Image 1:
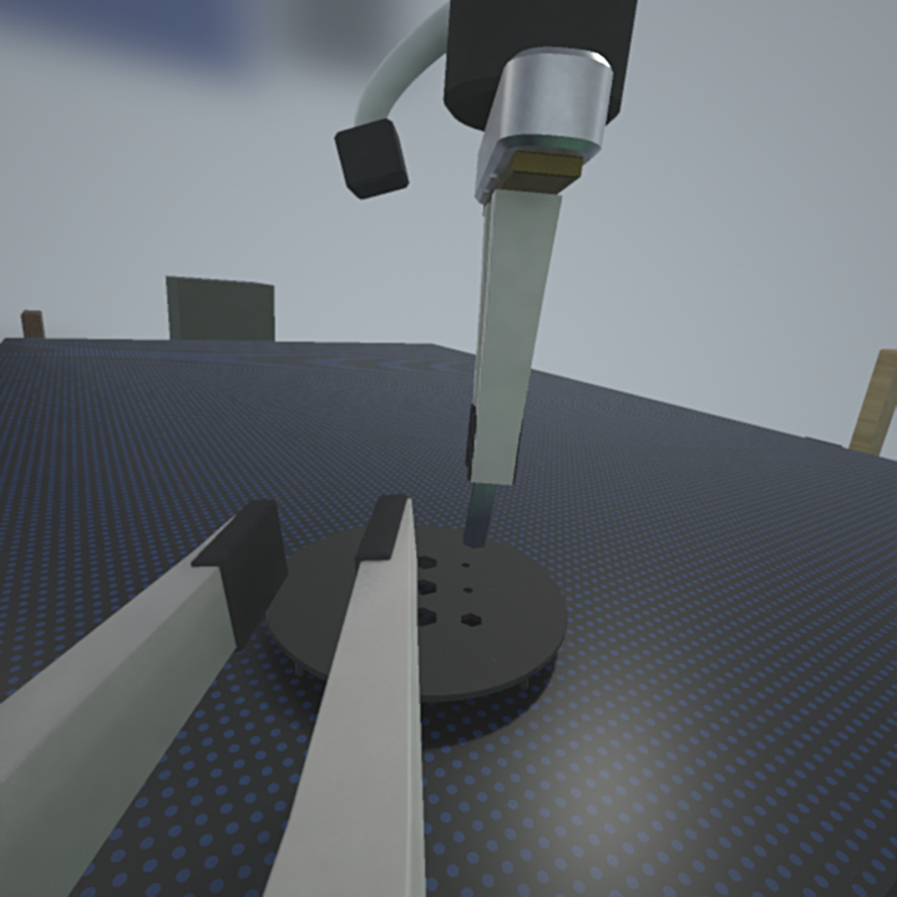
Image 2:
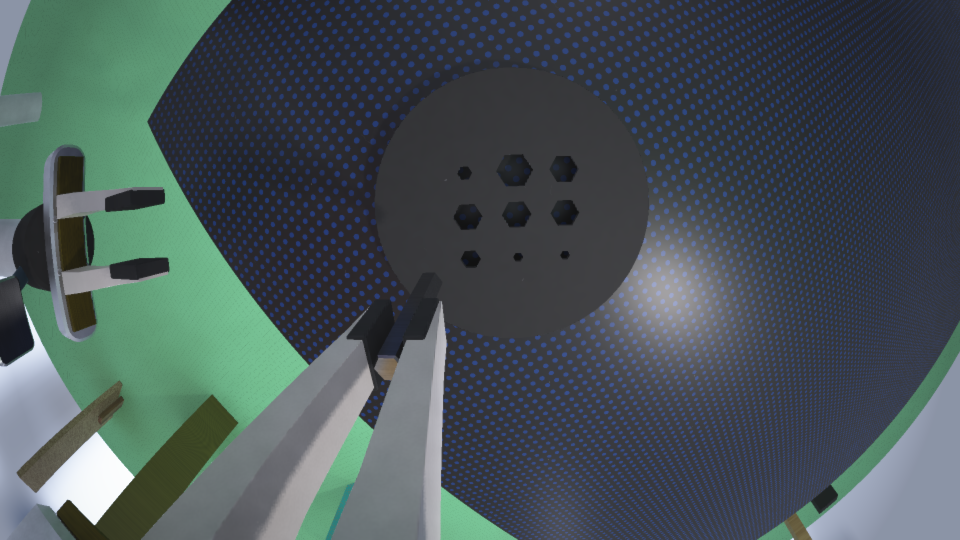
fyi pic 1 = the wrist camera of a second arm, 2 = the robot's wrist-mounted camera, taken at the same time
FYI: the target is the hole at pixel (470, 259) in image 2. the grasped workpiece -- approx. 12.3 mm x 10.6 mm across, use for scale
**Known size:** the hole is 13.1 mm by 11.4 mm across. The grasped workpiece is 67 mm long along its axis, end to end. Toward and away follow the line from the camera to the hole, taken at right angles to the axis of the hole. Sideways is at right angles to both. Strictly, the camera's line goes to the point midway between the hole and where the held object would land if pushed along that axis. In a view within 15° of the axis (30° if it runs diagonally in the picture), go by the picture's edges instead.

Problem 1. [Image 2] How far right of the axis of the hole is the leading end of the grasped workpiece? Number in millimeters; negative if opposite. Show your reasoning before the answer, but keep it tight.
Leading end at [430, 282], hole at [470, 259]
Gap along the axis ≈ 54.5 mm
Pushed straight in, it lands at [445, 252]
Its miss has a component of 25.7 px left
Scale that way ≈ 1.58 px/mm
Offset = 25.7 / 1.58 = 16.3 mm
Final answer: -16.3

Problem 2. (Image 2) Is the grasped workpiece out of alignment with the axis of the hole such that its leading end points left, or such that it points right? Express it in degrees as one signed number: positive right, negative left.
0

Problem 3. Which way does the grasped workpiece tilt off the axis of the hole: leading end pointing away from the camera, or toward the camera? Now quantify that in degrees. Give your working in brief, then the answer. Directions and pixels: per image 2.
If it were straight, the grasped workpiece would be seen about 23° from end-on
It's seen about 28° from end-on
Its back end leans 28 - 23 = 5° away from the camera, so its leading end points toward the camera
Final answer: Toward, 5°
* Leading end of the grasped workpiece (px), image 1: [473, 543]
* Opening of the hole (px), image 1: [471, 619]
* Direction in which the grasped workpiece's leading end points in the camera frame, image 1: [-0.16, 0.93, 0.33]
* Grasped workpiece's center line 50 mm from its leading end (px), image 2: [402, 339]
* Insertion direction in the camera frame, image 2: [0.04, -0.31, 0.95]
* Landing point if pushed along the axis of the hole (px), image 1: [462, 636]
